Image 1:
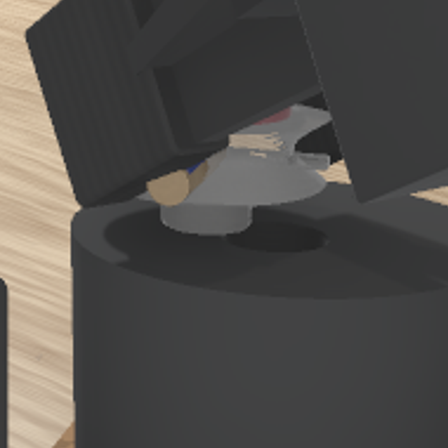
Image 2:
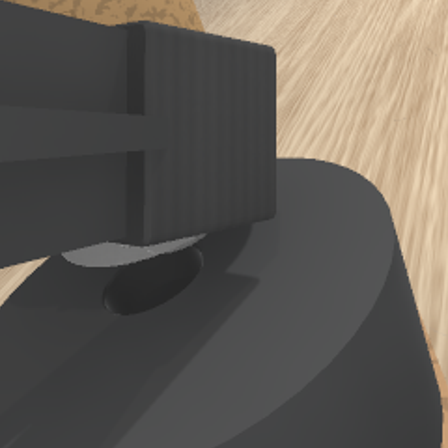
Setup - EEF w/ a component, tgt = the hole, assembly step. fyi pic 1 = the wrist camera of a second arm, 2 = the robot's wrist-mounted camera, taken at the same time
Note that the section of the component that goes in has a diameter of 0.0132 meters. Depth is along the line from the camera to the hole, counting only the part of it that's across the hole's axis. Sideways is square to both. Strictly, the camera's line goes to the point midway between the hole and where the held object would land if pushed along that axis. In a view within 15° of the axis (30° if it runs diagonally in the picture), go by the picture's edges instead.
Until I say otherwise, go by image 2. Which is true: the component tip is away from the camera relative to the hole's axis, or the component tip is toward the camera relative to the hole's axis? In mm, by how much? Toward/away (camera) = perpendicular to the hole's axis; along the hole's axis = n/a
away, 8.9 mm
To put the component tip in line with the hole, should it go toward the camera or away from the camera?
toward
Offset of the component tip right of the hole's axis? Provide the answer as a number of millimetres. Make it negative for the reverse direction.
6.7
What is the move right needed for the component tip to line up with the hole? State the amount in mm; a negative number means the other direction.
-6.7
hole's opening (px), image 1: (274, 236)
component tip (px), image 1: (206, 222)
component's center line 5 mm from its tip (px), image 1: (207, 189)
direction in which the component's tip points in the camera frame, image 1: [-0.05, 0.91, 0.41]
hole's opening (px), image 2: (153, 275)
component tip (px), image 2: (181, 228)
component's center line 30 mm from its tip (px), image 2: (106, 65)
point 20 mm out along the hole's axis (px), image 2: (96, 162)
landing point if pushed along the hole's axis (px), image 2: (181, 229)
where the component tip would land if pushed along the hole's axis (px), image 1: (206, 223)
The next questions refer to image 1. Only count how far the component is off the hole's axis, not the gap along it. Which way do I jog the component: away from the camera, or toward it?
toward
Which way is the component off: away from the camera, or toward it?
away
